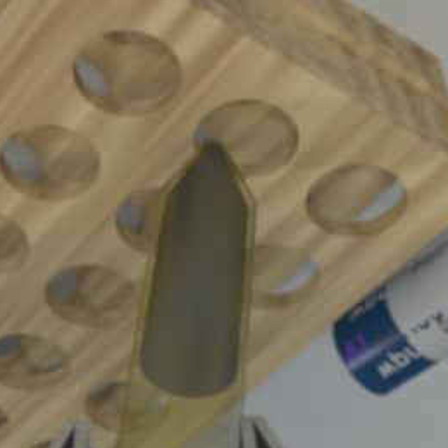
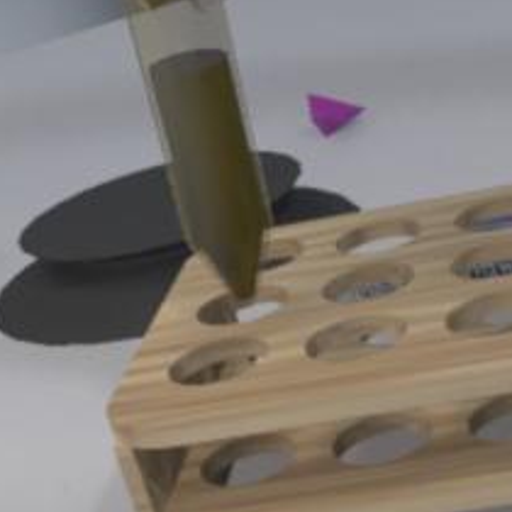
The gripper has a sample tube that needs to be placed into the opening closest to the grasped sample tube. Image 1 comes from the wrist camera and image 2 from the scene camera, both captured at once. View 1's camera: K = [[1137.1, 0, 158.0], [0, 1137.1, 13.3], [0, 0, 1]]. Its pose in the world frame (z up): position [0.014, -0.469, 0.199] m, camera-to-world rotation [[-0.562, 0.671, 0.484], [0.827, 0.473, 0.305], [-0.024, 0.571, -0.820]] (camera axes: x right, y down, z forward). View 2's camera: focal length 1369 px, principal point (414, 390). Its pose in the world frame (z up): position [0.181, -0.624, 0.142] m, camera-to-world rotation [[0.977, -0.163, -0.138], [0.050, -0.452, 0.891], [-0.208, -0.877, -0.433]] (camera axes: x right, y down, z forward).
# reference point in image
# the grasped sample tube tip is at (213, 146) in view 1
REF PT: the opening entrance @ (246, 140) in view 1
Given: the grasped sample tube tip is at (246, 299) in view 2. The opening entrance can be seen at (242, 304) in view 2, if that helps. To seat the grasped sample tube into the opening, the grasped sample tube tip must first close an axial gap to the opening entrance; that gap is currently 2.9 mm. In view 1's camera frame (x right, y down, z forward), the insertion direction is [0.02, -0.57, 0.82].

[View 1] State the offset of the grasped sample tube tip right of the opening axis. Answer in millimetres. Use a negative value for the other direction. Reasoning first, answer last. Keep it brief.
Tip at (213, 146), opening at (246, 140)
Gap along the axis ≈ 2.9 mm
Pushed straight in, it lands at (213, 135)
Its miss has a component of 32.7 px left
Scale that way ≈ 5.8 px/mm
Offset = 32.7 / 5.8 = 5.6 mm
Answer: -5.6

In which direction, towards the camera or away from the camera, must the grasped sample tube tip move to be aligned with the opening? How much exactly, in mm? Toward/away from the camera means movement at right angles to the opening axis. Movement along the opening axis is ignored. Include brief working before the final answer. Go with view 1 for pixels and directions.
View 1: tip at (213, 146), opening at (246, 140)
View 2: tip at (246, 299), opening at (242, 304)
Let g be the gap along the axis, d the offset away from view 1's camera, and s the offset to the right in view 1
s ≈ -5.6 mm
In view 1 it looks 0.8 mm out along the axis: 0.66 g + 0.75 d + 0.02 s = 0.8
In view 2 it looks 0.7 mm out along the axis: 0.94 g + 0.13 d + 0.32 s = 0.7
Solving: g = 2.8 mm, d = -1.3 mm
Answer: away, 1.3 mm
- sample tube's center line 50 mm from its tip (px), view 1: (184, 394)
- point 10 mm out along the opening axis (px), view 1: (248, 180)
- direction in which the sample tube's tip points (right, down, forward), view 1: [0.12, -0.57, 0.81]
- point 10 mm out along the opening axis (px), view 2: (228, 256)
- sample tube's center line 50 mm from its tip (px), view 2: (181, 36)
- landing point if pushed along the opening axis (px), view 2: (250, 313)
